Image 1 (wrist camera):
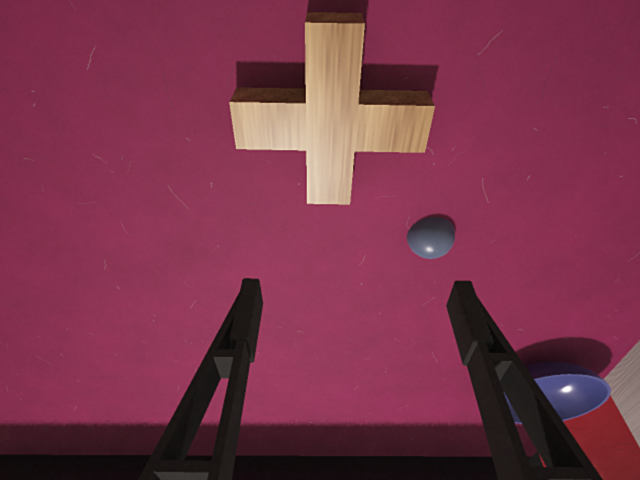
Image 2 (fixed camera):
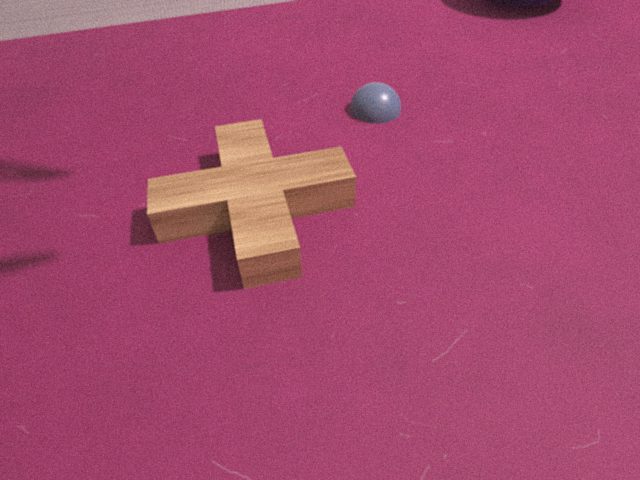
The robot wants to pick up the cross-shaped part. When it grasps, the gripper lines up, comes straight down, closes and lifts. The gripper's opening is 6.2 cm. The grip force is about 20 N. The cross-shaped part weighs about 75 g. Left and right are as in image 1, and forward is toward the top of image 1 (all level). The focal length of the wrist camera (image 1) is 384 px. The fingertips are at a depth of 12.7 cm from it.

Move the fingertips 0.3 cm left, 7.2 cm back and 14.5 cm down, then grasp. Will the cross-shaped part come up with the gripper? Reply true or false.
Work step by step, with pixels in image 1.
Open fingertips: (293, 202) and (377, 203)
Their height above the table: 0.4 cm
Way in: clear.
Between the pads: nothing. They close 0.7 cm to the side of it.
Answer: false
